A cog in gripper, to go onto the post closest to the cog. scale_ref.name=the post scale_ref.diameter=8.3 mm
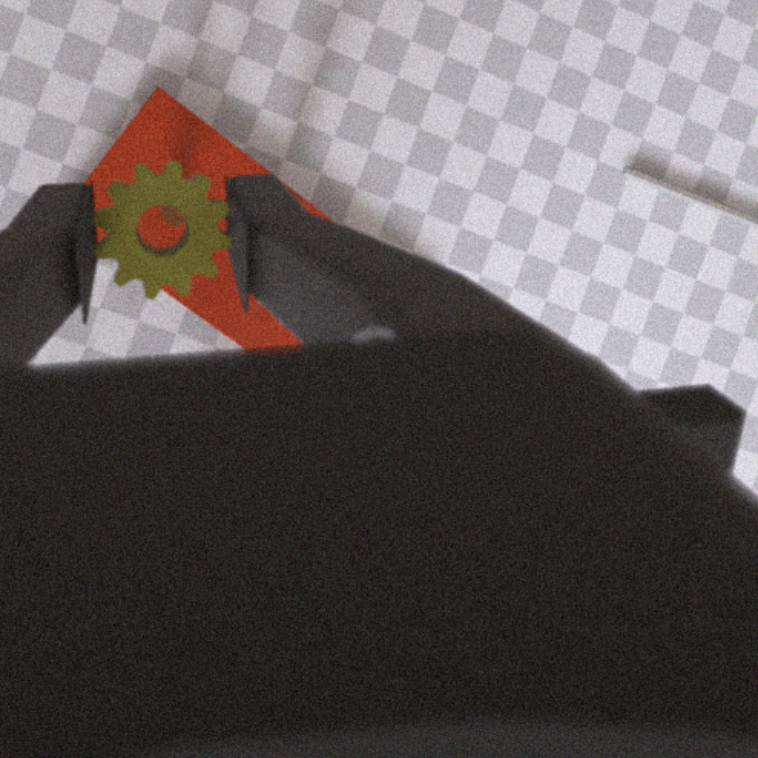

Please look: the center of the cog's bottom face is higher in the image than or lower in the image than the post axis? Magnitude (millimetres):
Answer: Lower, 0.3 mm
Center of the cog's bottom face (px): (161, 223)
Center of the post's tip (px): (176, 209)
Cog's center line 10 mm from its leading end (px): (162, 228)
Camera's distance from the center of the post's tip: 19.3 cm
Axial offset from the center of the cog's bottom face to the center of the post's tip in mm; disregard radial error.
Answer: Can't tell exactly when looking along the axis: probably 36 to 57 mm. A look from the side would settle it.
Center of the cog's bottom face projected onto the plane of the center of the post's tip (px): (160, 210)
